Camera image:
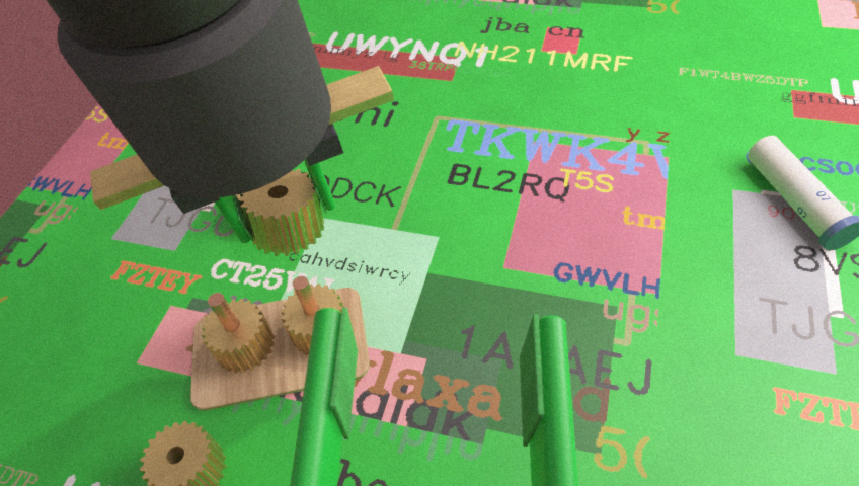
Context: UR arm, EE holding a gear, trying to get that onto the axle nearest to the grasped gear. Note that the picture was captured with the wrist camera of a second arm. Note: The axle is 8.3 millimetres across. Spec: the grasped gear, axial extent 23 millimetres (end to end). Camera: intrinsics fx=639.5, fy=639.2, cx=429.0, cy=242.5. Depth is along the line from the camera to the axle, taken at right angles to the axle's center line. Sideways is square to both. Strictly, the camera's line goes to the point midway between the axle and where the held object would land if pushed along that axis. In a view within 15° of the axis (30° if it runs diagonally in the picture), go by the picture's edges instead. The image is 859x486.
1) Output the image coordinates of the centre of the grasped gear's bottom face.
(287, 229)

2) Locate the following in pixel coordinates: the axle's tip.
(300, 282)

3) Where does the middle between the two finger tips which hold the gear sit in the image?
(284, 211)

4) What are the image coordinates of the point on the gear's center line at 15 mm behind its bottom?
(281, 205)

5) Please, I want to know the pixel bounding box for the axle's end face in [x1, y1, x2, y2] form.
[292, 276, 308, 289]

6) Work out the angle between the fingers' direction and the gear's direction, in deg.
12.2°

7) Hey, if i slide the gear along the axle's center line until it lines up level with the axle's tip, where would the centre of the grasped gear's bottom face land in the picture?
(308, 279)

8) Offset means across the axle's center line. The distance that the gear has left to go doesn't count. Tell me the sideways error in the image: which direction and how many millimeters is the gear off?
Right, 4.3 mm

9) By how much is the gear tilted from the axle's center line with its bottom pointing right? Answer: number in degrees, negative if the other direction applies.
-5.5

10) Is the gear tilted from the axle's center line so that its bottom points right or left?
left

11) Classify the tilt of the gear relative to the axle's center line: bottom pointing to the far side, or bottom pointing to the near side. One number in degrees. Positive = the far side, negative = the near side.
-4.3

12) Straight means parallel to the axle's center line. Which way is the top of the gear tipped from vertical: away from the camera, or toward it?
away

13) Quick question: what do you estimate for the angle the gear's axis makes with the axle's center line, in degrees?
7.0°
